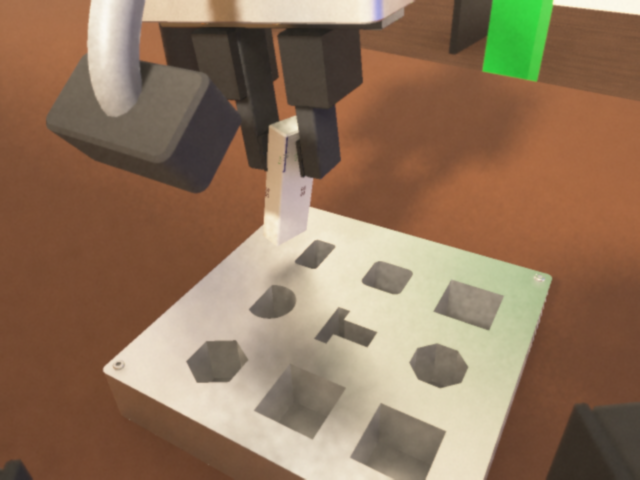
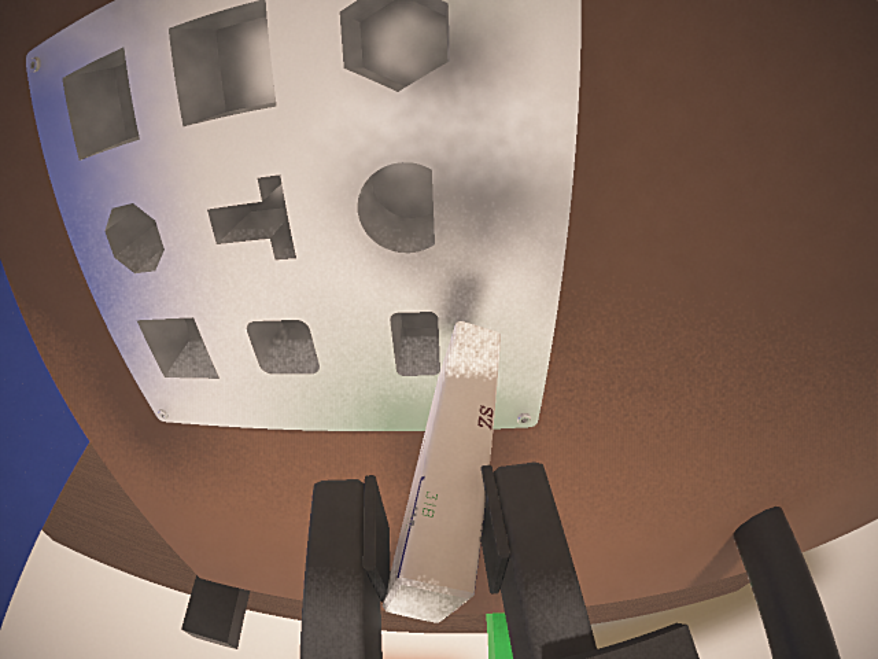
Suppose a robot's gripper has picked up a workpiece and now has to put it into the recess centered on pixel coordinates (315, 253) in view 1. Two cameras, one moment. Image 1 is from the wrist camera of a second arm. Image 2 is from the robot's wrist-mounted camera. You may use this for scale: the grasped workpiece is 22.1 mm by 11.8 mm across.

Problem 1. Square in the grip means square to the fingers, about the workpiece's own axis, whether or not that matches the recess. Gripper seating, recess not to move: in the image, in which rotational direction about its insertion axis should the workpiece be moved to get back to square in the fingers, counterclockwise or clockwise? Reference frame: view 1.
Counterclockwise
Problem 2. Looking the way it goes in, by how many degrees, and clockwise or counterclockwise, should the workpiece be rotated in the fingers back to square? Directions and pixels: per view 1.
It should be rotated 15° counterclockwise back to square.
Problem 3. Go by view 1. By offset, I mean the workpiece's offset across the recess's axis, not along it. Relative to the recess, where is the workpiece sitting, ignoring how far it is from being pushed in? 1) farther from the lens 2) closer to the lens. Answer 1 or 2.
1
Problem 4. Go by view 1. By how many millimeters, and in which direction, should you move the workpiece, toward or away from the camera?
3.4 mm toward the camera
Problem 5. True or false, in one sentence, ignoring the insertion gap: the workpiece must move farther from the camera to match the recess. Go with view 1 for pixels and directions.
False, it must not move farther from the camera.
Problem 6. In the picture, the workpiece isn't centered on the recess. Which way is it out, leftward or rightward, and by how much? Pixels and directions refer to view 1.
Leftward, 15.4 mm
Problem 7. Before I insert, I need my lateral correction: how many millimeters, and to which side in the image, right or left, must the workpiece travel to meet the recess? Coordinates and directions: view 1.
15.4 mm, right
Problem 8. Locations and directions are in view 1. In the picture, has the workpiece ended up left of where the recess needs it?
Yes
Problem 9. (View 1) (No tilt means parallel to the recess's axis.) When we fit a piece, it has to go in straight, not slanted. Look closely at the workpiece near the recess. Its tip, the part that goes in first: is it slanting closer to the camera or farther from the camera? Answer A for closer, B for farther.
B
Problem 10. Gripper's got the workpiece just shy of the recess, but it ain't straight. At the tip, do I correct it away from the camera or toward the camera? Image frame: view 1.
Toward
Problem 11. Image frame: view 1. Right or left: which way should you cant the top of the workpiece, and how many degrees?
Left, 8 degrees
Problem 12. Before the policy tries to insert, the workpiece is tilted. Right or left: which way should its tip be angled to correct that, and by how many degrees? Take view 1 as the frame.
Right, 8 degrees
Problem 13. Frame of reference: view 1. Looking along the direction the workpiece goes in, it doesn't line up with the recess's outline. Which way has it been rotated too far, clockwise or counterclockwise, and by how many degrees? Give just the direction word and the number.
clockwise 15
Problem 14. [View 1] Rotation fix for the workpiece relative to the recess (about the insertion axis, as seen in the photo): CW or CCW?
CCW
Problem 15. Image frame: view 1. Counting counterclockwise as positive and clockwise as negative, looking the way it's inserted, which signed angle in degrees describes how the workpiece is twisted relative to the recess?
-15°
